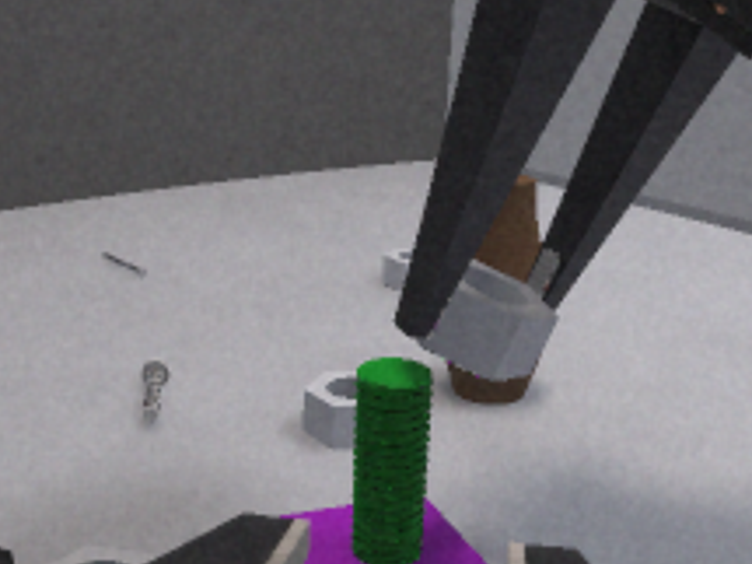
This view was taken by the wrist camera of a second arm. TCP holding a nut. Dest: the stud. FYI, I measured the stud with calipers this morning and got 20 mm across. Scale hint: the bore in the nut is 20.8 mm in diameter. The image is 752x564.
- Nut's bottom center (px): (463, 344)
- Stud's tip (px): (395, 370)
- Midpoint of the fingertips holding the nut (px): (470, 332)
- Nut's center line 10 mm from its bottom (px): (479, 310)
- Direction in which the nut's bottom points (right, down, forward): [-0.41, 0.85, 0.33]
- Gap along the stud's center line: 8 mm
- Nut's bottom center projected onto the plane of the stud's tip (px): (460, 372)
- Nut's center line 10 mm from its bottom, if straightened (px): (465, 306)
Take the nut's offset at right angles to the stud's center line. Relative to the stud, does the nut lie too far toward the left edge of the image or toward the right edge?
It lies too far toward the right edge.
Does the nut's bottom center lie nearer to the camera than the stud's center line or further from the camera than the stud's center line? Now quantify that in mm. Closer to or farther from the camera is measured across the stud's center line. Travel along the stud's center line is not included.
Hard to tell from this view: somewhere between 2 mm nearer and 9 mm further. I'd look again from closer, or from another side.
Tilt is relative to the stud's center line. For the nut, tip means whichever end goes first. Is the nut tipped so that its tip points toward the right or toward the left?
Its tip points toward the left.
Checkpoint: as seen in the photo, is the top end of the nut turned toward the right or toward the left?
right
